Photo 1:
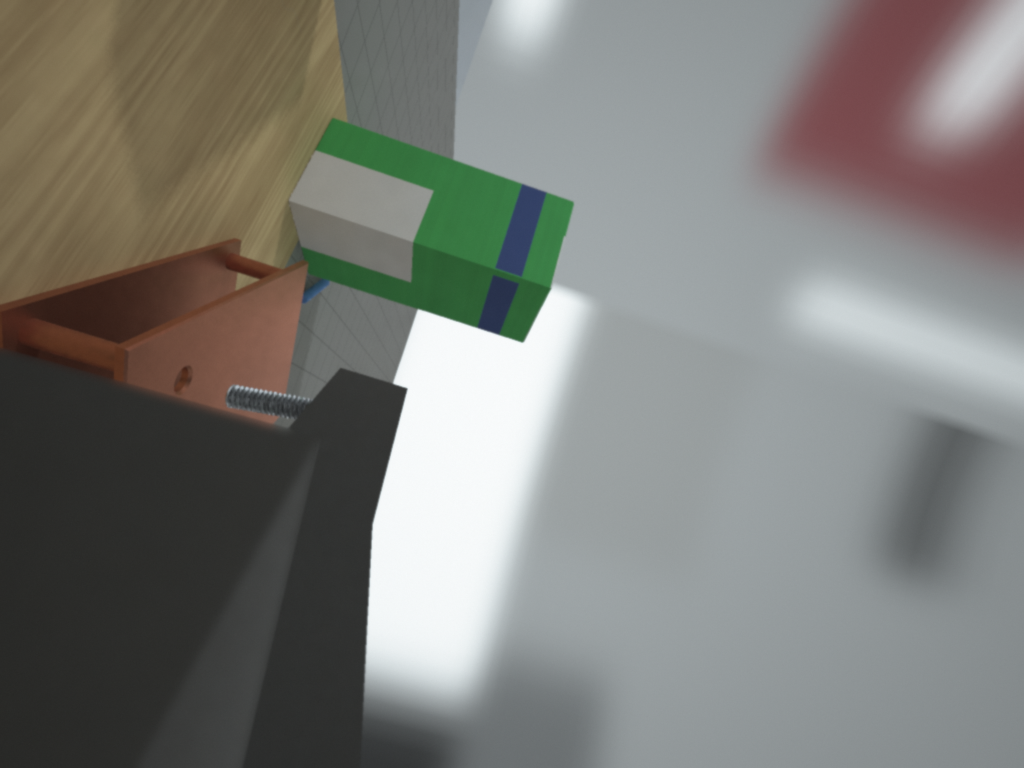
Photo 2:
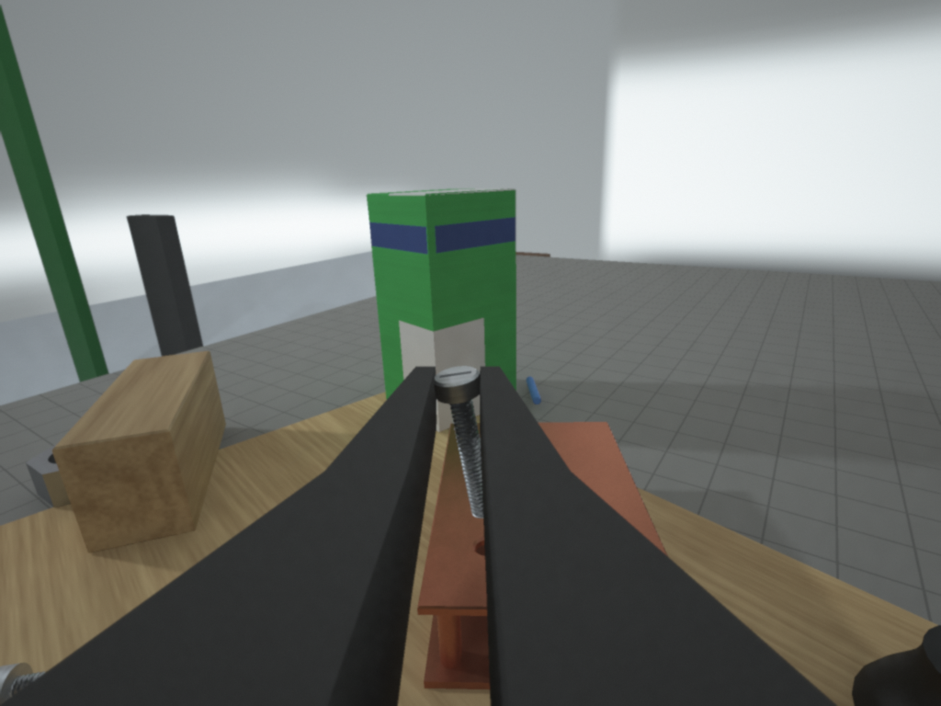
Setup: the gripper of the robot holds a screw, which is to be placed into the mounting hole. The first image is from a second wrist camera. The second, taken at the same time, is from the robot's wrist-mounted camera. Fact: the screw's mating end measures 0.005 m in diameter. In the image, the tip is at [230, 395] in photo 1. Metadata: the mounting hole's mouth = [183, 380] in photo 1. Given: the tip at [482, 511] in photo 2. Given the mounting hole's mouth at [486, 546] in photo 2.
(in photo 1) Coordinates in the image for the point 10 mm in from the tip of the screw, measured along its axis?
[279, 404]
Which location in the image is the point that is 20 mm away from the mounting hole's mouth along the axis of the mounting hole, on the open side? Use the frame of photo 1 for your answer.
[279, 409]
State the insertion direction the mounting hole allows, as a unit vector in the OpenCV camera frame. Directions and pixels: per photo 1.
[-0.95, -0.30, -0.08]
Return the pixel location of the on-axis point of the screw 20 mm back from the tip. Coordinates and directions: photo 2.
[467, 433]
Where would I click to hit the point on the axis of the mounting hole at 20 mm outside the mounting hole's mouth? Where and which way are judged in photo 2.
[484, 471]
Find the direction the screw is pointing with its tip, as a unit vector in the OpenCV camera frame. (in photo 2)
[0.17, 0.93, 0.33]
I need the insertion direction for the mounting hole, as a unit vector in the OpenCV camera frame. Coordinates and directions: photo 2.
[0.03, 0.94, 0.33]
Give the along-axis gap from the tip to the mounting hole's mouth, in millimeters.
10.5
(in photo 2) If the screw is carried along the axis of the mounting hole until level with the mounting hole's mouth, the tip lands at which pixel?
[484, 550]
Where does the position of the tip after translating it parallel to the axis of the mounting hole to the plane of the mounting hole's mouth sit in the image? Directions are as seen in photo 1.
[179, 380]
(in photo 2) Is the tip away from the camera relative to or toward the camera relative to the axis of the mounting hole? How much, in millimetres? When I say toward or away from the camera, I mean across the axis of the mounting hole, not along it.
1.4 mm toward
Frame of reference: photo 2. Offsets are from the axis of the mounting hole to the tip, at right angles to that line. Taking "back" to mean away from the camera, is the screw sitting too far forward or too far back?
too far forward
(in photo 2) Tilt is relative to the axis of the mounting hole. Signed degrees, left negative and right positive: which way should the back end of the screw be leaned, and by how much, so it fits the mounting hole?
+8°
